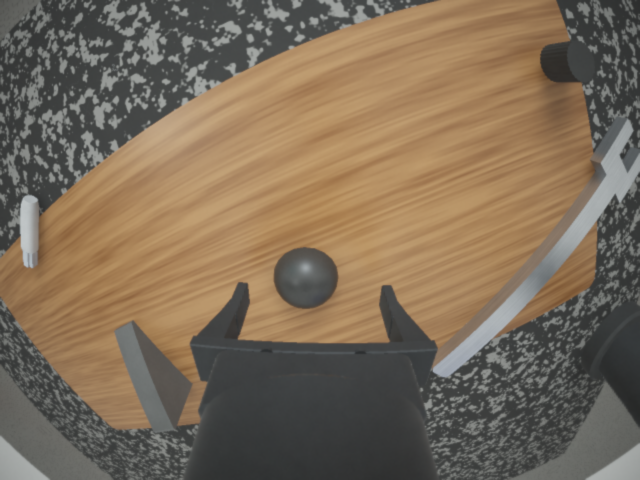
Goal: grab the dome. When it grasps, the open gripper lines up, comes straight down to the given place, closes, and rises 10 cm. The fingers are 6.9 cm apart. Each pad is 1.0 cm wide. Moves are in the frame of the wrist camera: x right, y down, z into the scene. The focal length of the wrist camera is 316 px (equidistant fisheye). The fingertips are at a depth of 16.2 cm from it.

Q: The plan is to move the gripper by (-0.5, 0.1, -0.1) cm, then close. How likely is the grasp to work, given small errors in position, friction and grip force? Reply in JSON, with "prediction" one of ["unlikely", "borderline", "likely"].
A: {"prediction": "unlikely"}

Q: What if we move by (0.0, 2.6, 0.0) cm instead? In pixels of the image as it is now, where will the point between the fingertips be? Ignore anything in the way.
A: (314, 341)

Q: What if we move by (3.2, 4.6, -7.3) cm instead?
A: (403, 455)

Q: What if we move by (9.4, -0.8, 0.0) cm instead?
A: (480, 275)

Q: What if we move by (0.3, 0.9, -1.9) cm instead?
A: (319, 321)

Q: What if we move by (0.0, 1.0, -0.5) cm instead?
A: (314, 316)

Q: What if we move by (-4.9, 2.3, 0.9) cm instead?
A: (230, 330)
